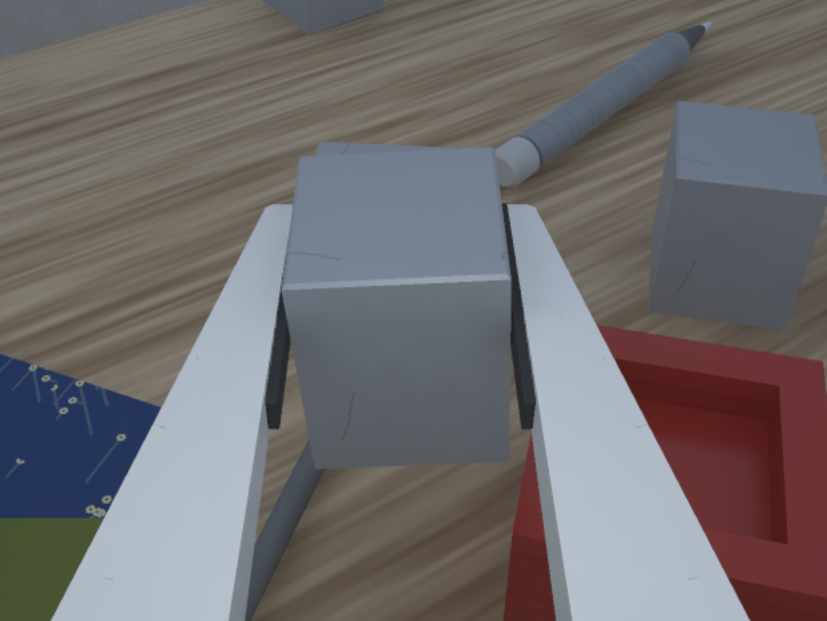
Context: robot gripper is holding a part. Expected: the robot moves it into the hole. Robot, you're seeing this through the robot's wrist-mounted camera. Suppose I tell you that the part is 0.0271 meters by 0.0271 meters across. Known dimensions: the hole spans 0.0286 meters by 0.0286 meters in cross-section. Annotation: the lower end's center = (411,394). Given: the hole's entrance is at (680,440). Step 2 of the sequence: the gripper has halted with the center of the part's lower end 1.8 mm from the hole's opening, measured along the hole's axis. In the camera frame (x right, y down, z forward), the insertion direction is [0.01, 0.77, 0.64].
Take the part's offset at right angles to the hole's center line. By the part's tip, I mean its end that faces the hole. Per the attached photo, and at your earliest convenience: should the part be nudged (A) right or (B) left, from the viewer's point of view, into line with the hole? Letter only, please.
A
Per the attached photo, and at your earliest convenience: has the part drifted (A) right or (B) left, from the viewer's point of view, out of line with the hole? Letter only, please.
B
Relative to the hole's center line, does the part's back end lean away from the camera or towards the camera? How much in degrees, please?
Towards, 1 degree
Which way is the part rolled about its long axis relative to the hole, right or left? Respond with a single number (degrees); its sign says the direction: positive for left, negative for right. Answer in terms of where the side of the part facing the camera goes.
-14
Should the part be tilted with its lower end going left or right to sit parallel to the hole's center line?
Left
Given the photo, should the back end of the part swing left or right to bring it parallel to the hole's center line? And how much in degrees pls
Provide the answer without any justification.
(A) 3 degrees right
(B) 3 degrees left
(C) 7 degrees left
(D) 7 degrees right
A
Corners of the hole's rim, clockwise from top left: (590,354), (779,385), (788,544), (569,501)
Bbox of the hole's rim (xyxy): [569, 354, 788, 544]
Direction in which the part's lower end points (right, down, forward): [0.06, 0.77, 0.64]
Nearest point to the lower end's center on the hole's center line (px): (682,432)
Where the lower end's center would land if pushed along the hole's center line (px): (411,402)
